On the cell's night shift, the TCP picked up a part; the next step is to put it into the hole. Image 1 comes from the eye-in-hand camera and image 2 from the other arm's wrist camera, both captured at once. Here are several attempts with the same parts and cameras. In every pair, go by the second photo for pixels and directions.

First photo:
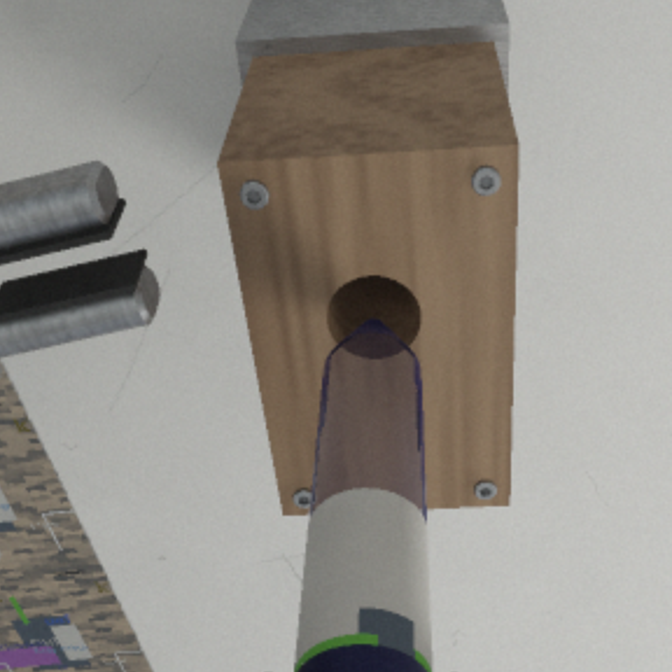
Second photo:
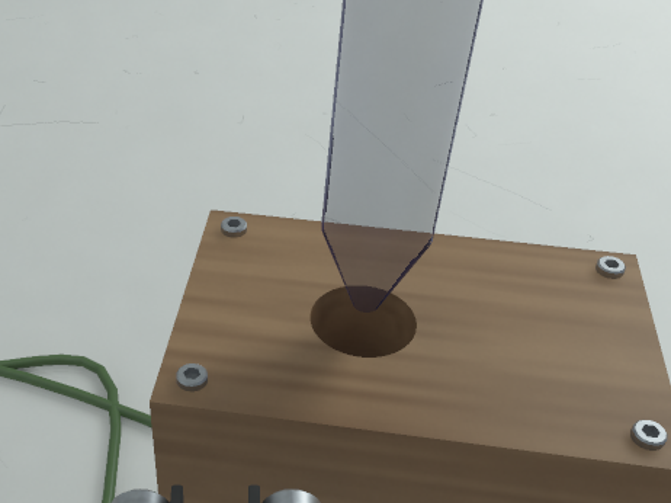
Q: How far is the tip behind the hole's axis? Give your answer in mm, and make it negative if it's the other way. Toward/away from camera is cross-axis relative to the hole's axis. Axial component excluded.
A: 0.0

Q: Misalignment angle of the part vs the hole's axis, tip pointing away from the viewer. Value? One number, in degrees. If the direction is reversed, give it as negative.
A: 0.0

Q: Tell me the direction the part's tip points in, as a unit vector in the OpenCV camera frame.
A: [-0.01, 0.71, 0.71]

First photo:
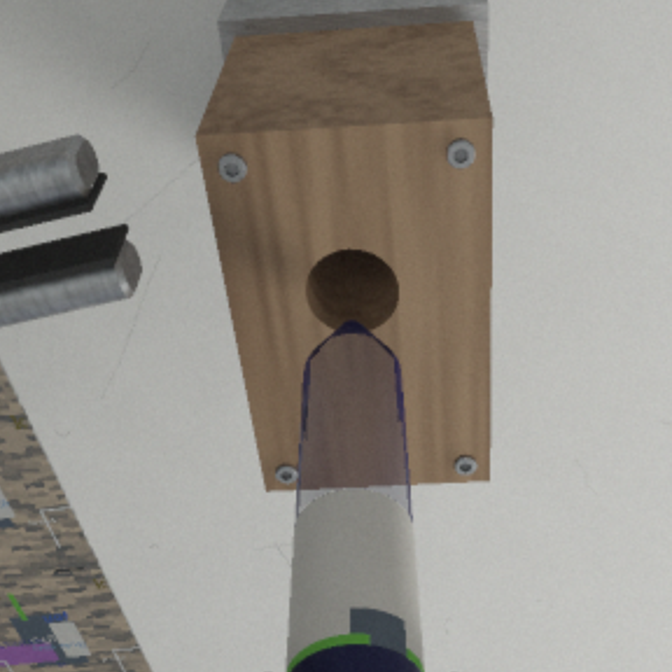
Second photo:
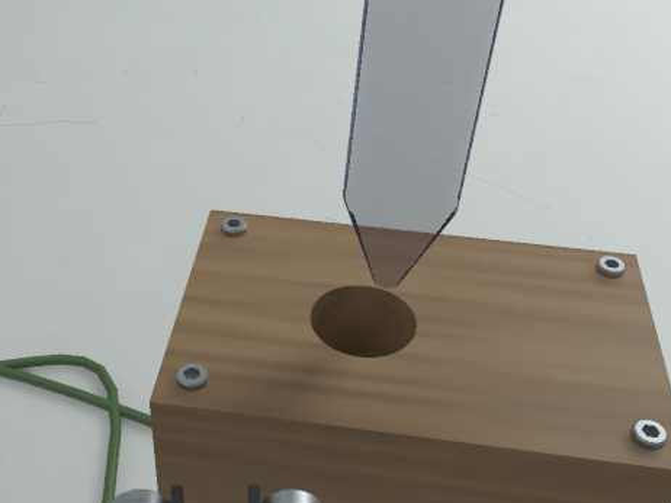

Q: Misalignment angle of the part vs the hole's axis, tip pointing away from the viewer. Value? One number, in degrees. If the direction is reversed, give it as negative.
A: -2.1

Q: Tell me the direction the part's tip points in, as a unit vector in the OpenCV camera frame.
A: [-0.02, 0.73, 0.68]

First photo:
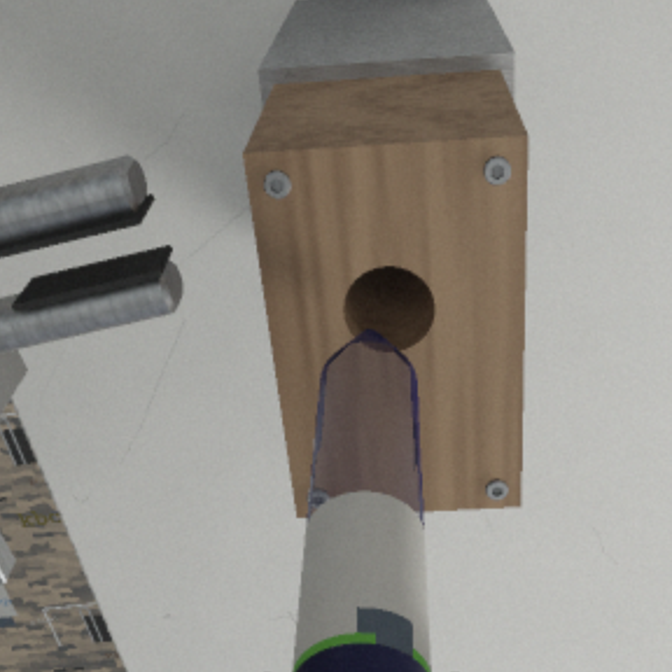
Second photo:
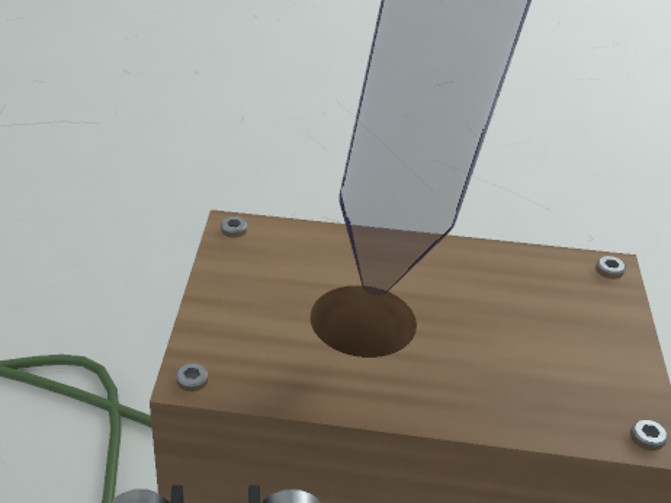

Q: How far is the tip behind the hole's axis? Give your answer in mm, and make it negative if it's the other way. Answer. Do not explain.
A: -3.6

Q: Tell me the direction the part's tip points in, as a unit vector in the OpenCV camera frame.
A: [-0.10, 0.70, 0.71]

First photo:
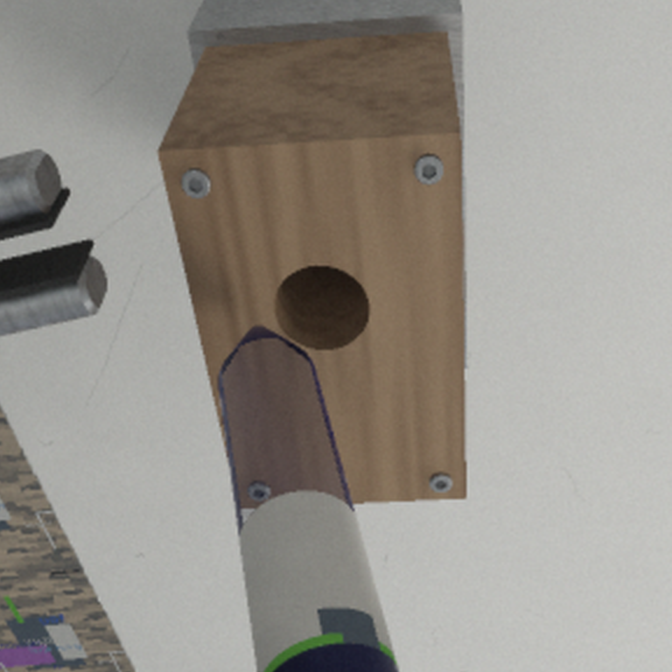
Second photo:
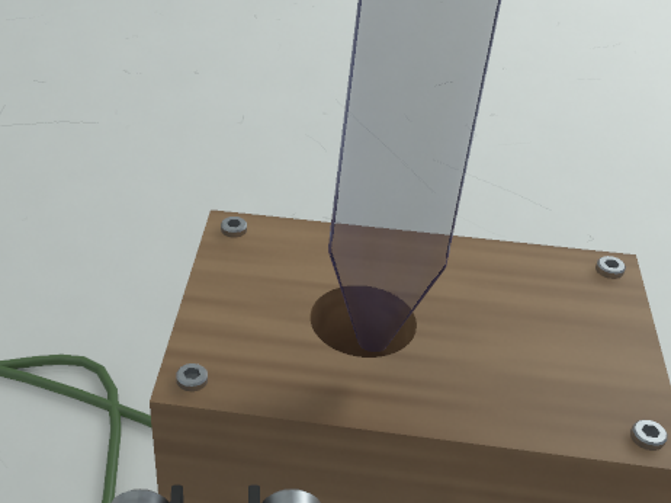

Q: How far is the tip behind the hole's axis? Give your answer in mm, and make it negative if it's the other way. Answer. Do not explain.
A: -11.4

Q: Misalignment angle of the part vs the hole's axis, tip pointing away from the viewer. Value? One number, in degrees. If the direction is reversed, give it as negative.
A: -12.0

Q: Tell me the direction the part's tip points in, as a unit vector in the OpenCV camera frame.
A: [-0.06, 0.84, 0.55]
